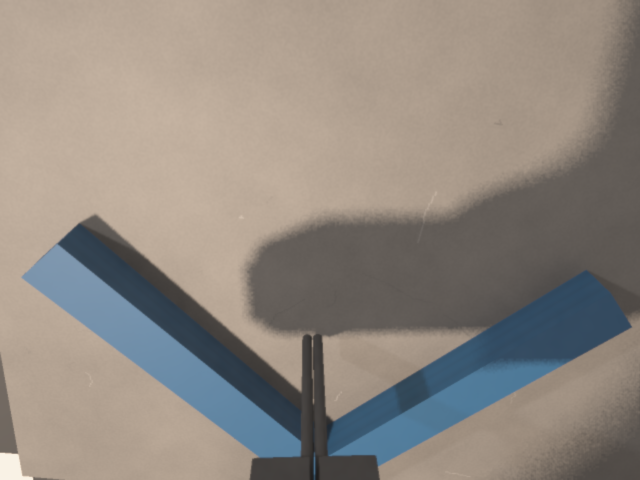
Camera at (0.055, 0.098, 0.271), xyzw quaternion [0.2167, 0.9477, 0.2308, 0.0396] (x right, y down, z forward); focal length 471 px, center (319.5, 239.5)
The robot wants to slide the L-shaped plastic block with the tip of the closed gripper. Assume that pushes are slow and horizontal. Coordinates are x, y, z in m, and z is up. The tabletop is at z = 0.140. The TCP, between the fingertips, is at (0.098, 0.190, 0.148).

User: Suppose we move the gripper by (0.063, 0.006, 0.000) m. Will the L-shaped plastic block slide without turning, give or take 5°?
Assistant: No.

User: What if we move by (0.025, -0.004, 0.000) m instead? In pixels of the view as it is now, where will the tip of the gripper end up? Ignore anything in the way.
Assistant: (238, 362)
